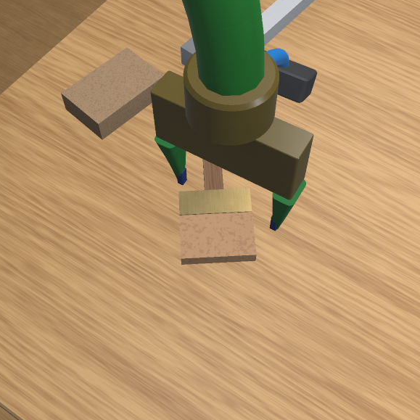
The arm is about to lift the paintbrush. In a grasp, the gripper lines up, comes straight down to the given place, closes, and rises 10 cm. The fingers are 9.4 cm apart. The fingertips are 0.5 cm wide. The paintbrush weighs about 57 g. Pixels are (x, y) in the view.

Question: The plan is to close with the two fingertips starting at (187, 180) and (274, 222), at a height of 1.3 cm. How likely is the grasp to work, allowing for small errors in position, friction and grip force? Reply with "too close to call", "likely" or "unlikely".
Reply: too close to call
